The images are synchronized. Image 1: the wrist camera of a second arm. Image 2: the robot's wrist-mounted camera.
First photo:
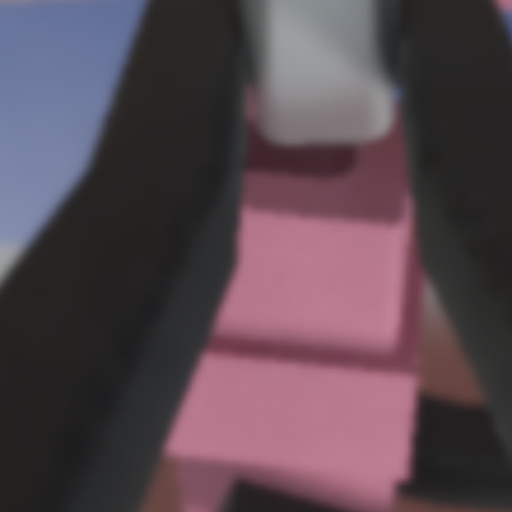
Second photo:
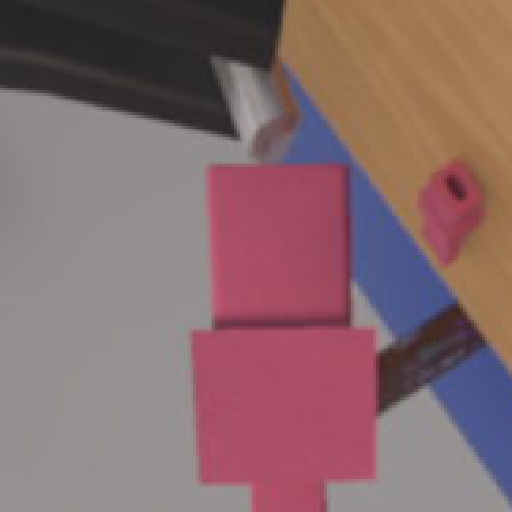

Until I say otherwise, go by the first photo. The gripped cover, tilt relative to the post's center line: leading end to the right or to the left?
right
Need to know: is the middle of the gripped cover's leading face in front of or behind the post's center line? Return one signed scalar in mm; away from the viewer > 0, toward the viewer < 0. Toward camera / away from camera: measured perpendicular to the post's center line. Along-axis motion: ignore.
-0.9
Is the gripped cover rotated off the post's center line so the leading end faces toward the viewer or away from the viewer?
away
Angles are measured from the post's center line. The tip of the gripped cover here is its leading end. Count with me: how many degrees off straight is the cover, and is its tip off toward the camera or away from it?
20 degrees, away from the camera.
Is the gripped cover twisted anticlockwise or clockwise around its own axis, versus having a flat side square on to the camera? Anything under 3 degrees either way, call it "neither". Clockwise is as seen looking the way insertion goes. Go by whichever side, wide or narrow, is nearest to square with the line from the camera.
anticlockwise
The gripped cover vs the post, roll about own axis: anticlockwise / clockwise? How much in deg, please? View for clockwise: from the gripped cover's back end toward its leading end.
9 degrees anticlockwise
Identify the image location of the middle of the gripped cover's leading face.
(288, 148)
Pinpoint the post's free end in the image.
(324, 120)
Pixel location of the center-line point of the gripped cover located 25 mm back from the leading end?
(289, 311)
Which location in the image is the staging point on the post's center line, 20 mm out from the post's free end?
(326, 203)
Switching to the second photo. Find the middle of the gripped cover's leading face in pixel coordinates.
(278, 192)
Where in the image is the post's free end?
(277, 149)
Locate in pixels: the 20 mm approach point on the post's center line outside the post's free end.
(333, 302)
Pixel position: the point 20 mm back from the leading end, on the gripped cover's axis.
(283, 347)
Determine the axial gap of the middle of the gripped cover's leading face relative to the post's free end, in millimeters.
4.0
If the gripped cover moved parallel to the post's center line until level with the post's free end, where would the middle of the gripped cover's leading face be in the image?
(267, 162)
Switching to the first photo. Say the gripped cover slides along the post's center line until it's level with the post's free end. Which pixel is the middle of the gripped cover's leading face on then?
(286, 130)
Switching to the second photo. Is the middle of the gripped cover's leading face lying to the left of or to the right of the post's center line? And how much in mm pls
1.8 mm left
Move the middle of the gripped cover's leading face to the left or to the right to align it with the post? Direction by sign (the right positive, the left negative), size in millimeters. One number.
+1.8
